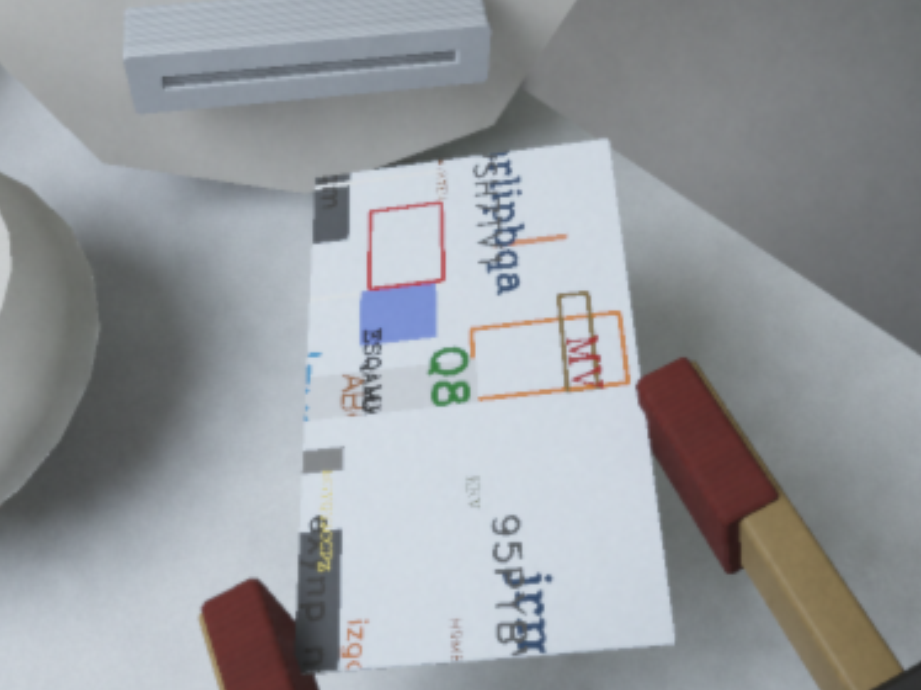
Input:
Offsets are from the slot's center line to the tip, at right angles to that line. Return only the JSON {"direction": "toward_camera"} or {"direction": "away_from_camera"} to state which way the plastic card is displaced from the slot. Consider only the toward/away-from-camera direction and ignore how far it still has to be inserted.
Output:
{"direction": "away_from_camera"}
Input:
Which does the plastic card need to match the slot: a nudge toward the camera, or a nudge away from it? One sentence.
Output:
It needs a nudge toward the camera.
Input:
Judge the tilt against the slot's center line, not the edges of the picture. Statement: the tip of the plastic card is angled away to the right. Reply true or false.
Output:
true
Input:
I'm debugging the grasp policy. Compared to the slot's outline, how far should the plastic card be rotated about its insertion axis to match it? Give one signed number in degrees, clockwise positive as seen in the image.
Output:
13°
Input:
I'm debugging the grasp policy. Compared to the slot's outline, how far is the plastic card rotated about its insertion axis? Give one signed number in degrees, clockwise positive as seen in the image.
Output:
-13°
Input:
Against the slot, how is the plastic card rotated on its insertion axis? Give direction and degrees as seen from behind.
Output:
Anticlockwise 13°
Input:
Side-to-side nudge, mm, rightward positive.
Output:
-25 mm
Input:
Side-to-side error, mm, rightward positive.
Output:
25 mm
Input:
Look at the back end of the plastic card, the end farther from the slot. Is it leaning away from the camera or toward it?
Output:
Away
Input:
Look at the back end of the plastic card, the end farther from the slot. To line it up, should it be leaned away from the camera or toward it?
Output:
Toward it
